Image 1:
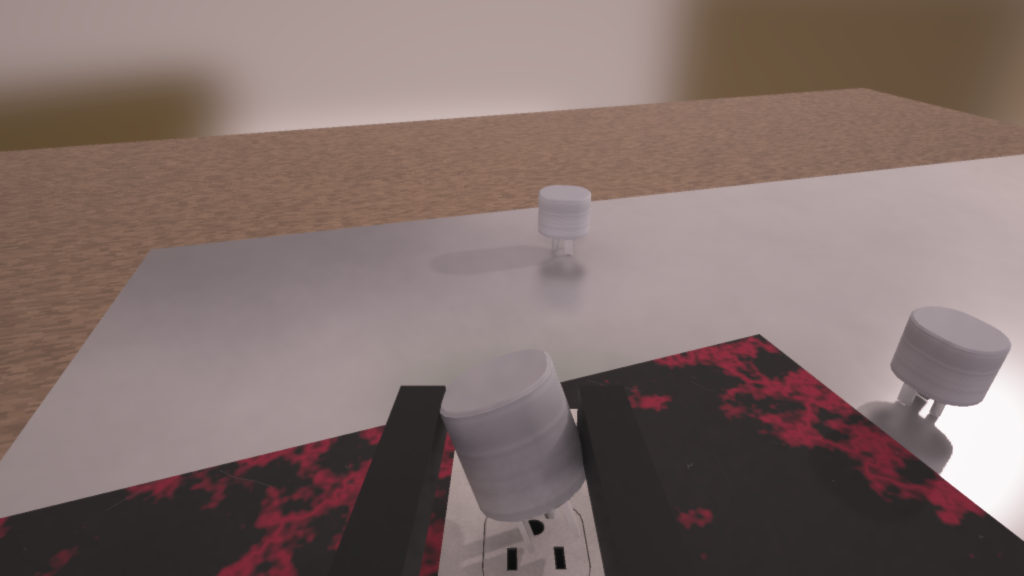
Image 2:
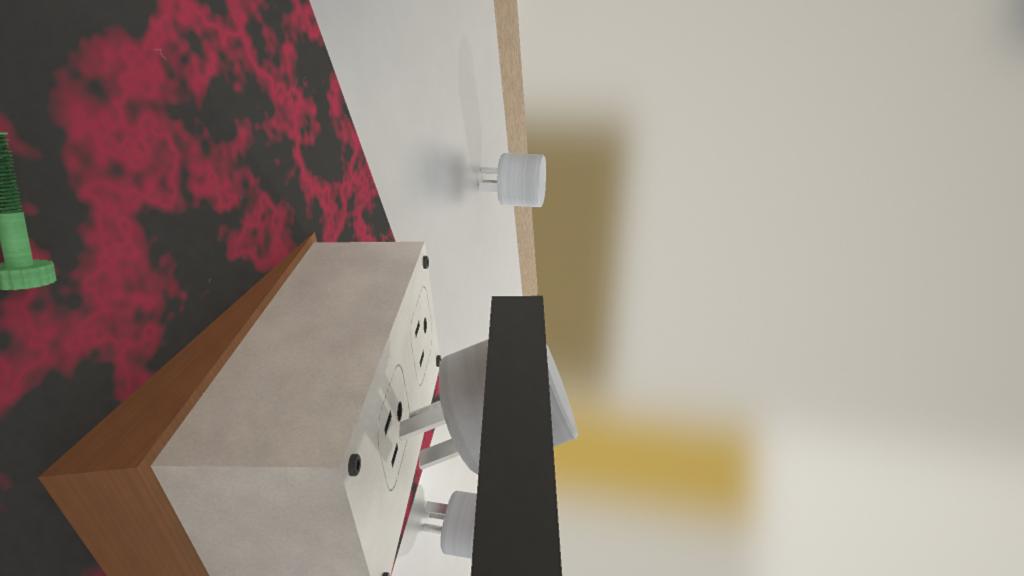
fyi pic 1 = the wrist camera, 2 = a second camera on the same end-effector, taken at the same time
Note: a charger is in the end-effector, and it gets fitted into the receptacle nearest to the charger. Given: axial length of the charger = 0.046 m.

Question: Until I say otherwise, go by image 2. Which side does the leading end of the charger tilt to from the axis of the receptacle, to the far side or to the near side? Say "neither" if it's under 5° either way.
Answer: Far side

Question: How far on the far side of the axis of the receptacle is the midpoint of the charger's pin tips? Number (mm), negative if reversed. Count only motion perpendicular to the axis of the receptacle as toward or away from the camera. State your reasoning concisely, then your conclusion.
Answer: Image 2: leading end at [410, 433], receptacle at [395, 425]
Image 1: leading end at [553, 527], receptacle at [534, 543]
Let g be the gap along the axis, d the offset away from image 2's camera, and s the offset downward in image 2
s ≈ 2.2 mm
In image 2 it looks 4.5 mm out along the axis: 0.97 g + 0.25 d = 4.5
In image 1 it looks 5.3 mm across the axis (right is positive): 0.68 d + 0.73 s = 5.3
Solving: g = 3.2 mm, d = 5.4 mm
So: 5.4

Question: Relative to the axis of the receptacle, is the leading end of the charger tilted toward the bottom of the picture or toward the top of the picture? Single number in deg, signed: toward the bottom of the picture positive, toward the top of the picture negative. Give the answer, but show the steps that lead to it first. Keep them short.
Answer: Leading end at [410, 433]
30 mm back along its center line: [504, 397]
If it were straight, that would be at [512, 434]
The difference has a component of 36.8 px toward the top of the picture
At about 3.5 px/mm, that's 36.8 / 3.5 = 10.5 mm
Its tail end leans asin(10.5 / 30) = 20° that way, so its leading end points toward the bottom of the picture
So: 20
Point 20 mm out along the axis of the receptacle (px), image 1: [534, 484]
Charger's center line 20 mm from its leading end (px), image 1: [529, 464]
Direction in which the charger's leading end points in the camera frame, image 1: [0.35, 0.92, 0.17]
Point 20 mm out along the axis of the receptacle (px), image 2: [464, 426]
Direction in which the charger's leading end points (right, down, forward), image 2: [-0.92, 0.37, 0.08]
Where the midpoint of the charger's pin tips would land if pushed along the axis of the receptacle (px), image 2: [399, 433]
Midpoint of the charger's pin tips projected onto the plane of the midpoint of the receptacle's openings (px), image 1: [553, 537]
